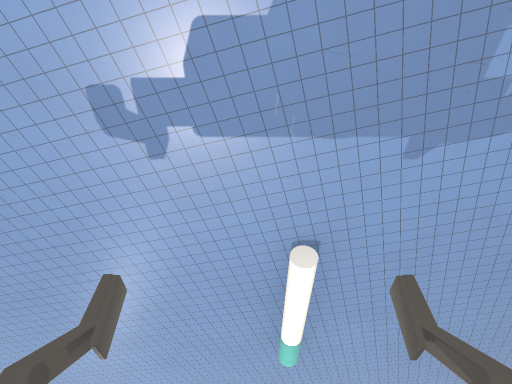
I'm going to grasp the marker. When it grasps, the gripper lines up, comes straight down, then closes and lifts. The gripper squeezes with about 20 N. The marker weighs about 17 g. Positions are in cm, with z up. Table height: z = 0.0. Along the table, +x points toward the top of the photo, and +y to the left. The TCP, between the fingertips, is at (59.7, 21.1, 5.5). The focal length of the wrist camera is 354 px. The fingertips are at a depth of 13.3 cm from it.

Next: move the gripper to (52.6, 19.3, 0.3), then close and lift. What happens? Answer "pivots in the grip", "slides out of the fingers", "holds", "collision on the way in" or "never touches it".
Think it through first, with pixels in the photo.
Open fingertips: (205, 272) and (368, 272)
Their height above the table: 0.3 cm
Way in: clear.
The fingers overlap it by 1.3 cm from their tips.
Width at the pads: 1.6 cm
Once gripped, the pads press on it head-on.
Weight: about 17 g
Center of mass: (294, 316), 4.7 cm horizontally from the middle of where it's gripped
The pads can hold that.
Answer: holds
